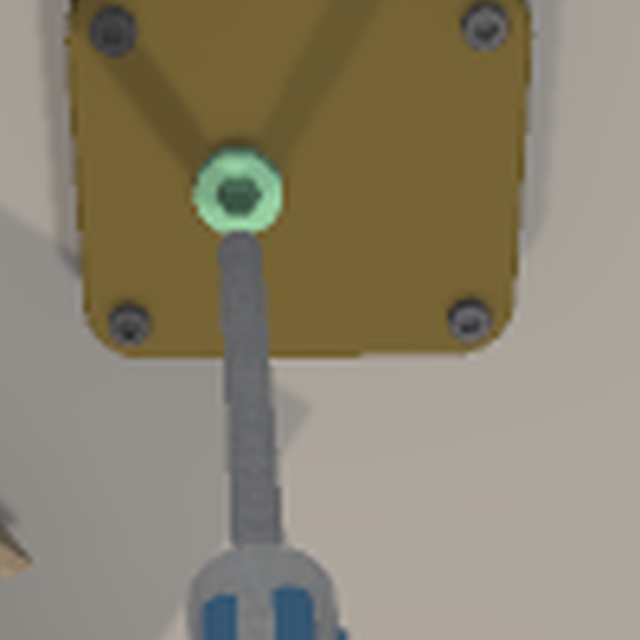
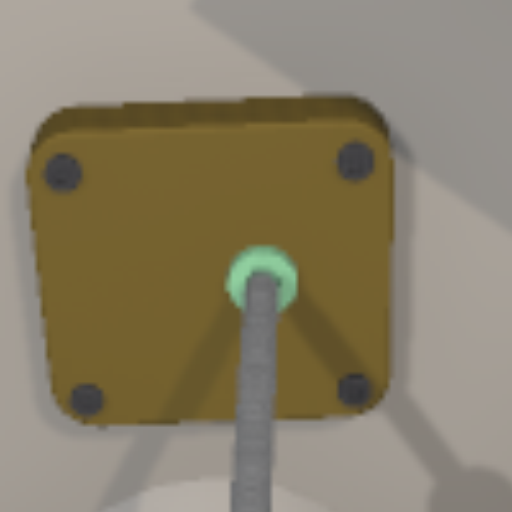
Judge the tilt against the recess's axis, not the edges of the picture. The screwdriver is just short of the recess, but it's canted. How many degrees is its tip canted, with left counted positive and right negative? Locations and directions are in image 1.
+2°

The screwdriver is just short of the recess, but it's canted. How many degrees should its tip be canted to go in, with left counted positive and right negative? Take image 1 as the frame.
-2°

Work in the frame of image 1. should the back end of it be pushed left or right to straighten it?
left

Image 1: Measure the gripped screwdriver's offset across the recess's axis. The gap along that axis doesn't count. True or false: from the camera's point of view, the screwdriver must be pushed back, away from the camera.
False
